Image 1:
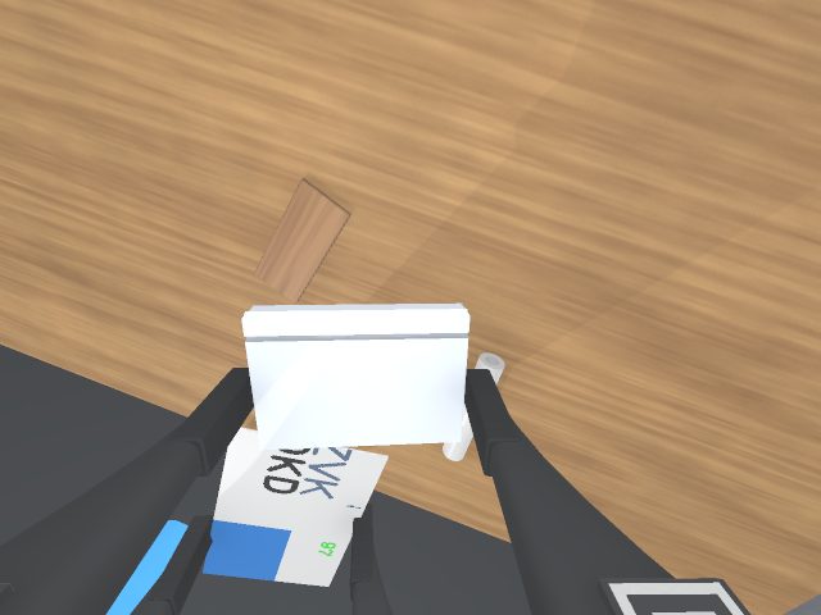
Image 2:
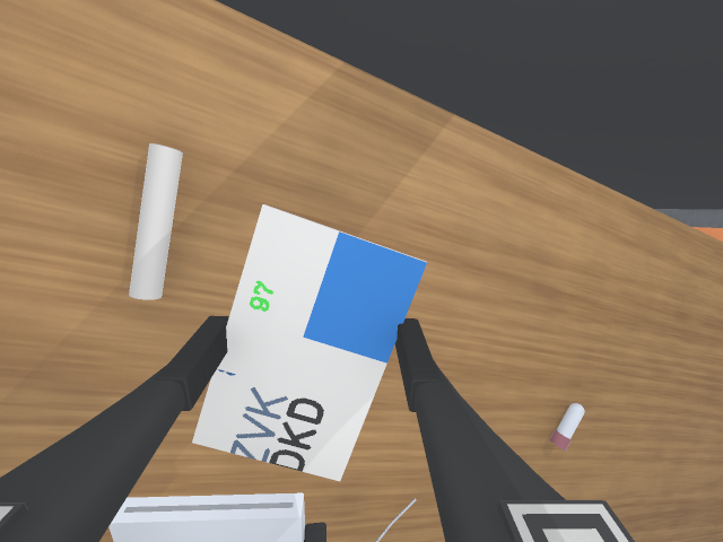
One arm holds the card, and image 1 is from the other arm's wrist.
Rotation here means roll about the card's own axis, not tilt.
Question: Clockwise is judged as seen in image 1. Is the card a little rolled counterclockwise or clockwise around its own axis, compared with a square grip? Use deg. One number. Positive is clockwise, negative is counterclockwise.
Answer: 1

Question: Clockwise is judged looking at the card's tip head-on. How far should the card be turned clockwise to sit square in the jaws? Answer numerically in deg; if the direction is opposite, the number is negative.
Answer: -1

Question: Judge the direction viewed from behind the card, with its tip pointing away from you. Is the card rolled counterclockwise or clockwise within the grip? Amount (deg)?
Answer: 1° counterclockwise

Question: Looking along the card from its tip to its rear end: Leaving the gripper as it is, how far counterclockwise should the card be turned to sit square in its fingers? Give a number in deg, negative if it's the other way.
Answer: 1
